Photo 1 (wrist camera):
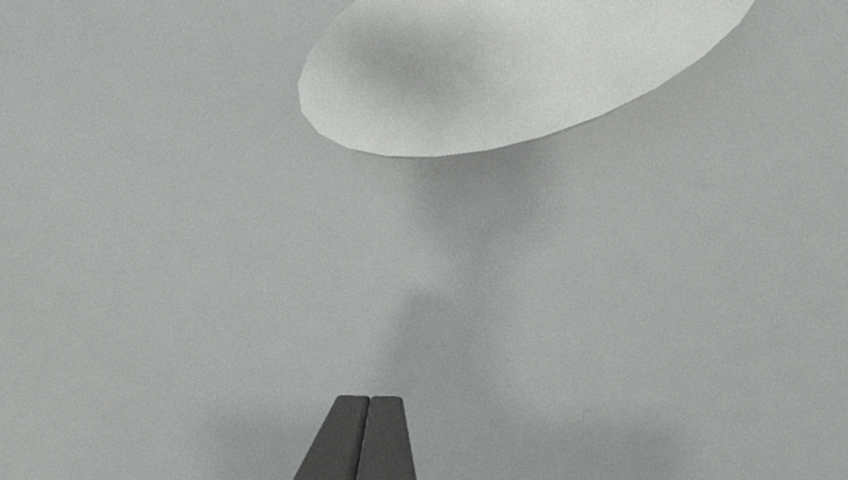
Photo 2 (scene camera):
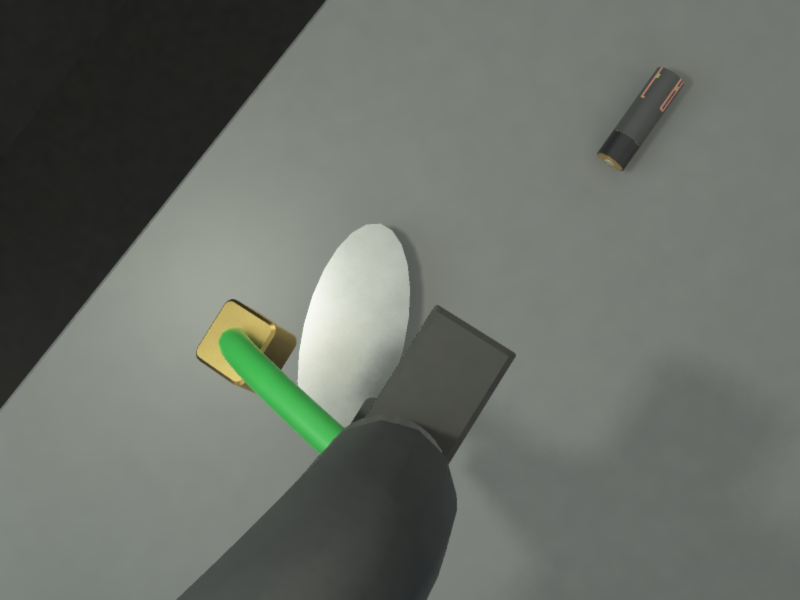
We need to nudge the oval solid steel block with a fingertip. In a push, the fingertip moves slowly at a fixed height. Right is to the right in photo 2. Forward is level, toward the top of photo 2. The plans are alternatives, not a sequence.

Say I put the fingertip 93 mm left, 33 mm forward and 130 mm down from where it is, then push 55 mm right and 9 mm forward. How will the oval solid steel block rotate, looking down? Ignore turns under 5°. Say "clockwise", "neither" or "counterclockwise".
counterclockwise

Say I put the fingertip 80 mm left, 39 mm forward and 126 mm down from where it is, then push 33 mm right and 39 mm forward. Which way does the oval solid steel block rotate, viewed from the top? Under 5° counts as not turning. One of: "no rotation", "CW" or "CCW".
CW

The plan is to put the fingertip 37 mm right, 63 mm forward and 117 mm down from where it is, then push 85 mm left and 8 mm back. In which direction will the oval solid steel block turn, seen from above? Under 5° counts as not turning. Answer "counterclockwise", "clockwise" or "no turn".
no turn

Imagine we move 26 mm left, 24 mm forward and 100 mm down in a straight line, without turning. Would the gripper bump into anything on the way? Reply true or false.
false

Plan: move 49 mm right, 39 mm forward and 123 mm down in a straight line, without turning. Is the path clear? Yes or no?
Yes

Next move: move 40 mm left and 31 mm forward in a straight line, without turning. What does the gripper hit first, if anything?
Nothing
